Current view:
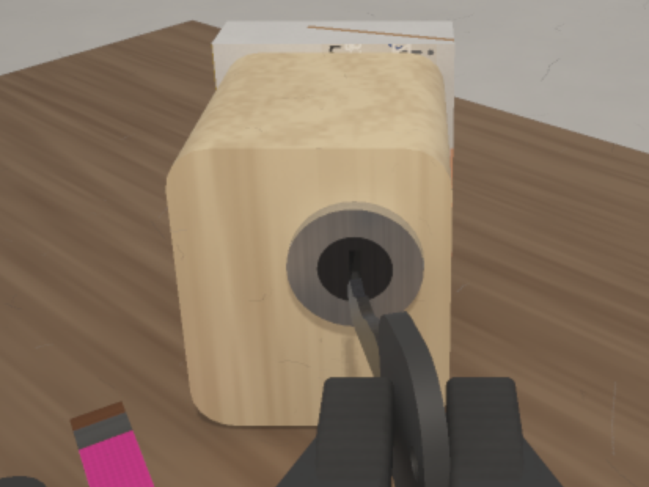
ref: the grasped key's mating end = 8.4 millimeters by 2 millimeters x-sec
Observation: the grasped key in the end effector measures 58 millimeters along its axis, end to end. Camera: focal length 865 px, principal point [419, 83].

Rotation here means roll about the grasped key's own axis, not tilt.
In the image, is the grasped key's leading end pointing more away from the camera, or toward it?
Away

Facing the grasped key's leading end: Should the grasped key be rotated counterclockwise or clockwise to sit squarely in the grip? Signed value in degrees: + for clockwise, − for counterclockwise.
-3
